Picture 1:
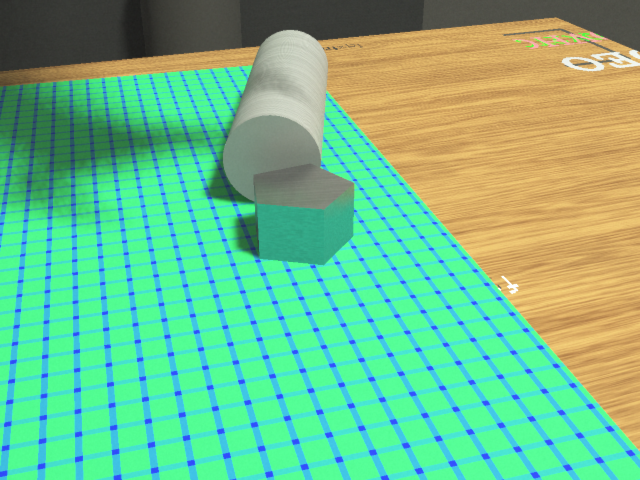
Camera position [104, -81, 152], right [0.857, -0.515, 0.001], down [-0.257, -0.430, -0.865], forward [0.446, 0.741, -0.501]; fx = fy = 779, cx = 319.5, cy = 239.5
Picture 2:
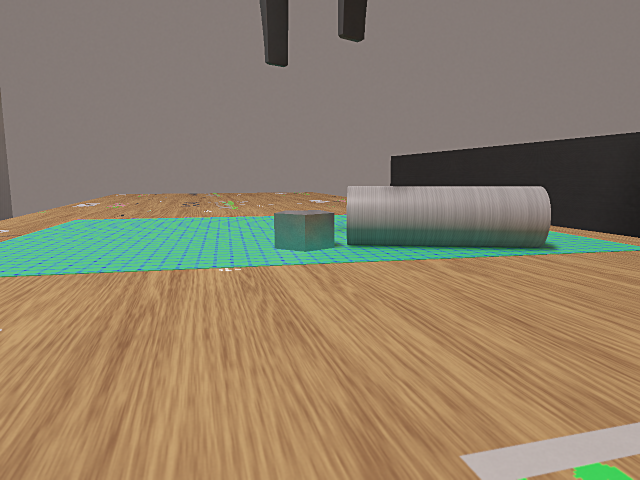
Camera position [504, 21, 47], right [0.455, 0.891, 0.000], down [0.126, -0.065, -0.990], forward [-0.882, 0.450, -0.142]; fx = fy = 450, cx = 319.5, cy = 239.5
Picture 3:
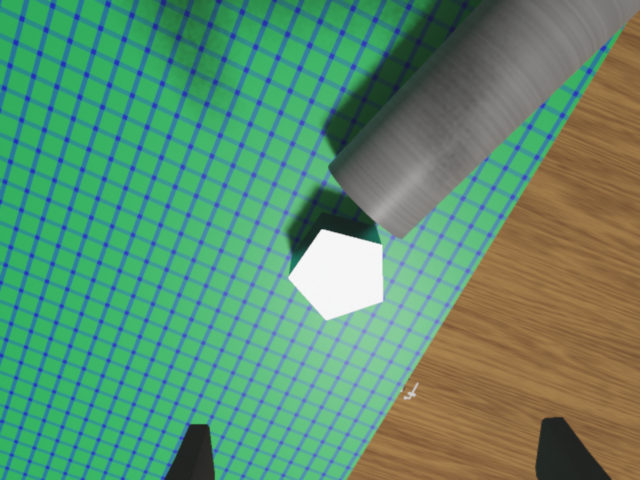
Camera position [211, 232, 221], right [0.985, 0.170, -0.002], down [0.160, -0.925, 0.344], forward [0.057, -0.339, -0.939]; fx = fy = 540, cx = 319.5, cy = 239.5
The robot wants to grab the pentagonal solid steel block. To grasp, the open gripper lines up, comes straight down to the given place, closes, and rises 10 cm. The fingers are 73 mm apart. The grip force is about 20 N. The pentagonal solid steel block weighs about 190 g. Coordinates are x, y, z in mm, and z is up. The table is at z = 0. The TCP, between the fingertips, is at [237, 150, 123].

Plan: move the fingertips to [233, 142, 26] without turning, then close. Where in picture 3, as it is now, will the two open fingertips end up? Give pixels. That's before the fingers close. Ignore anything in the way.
[245, 291] and [428, 287]

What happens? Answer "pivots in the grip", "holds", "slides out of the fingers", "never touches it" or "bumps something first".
never touches it
